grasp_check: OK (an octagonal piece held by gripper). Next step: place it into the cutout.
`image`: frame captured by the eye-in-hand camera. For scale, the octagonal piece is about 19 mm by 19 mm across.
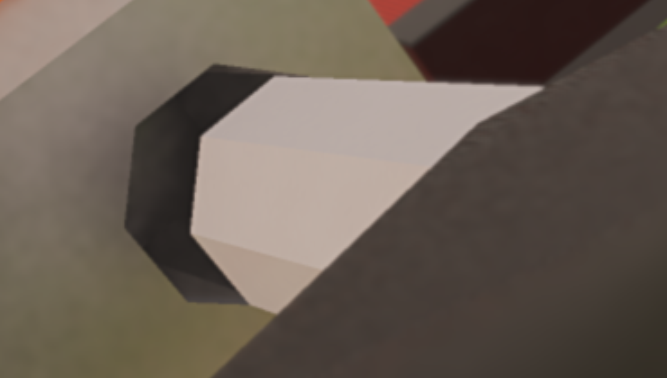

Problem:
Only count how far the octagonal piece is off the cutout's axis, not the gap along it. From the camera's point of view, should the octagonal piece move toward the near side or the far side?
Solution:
Toward the far side.

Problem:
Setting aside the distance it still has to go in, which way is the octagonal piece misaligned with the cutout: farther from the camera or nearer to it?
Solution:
Nearer
